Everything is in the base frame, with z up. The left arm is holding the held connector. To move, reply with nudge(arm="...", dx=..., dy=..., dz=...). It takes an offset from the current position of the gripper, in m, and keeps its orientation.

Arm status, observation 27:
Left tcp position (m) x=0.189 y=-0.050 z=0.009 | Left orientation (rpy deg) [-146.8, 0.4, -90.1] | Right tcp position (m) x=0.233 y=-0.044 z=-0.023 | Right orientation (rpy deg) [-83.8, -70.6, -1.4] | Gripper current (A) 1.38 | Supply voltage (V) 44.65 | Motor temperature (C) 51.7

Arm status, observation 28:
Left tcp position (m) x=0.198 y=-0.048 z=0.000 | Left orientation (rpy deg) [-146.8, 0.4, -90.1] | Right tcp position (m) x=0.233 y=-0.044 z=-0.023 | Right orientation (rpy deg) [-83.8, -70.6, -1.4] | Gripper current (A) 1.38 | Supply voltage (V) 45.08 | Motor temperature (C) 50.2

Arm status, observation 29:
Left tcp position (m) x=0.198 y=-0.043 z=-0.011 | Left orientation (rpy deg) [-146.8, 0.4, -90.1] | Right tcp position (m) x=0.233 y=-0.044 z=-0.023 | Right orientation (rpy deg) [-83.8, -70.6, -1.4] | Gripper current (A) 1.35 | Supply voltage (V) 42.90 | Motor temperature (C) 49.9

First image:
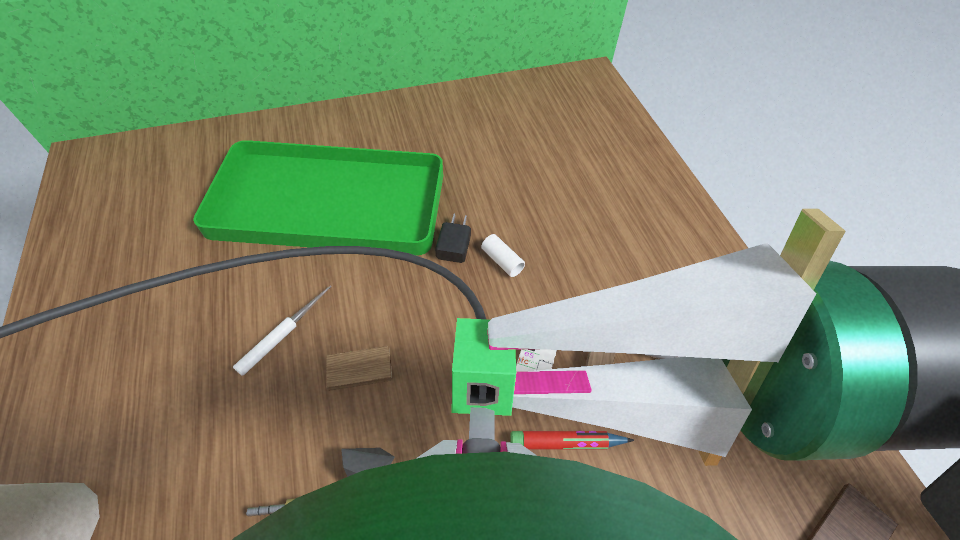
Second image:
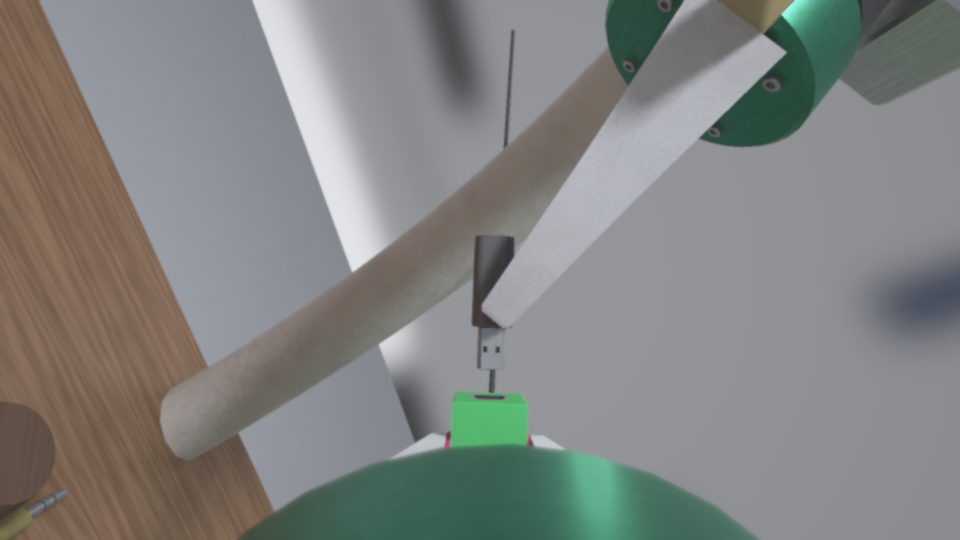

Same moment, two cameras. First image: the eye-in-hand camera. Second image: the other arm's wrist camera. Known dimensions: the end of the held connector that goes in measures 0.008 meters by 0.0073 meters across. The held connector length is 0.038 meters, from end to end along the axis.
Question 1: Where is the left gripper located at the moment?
x=0.198 y=-0.043 z=-0.011
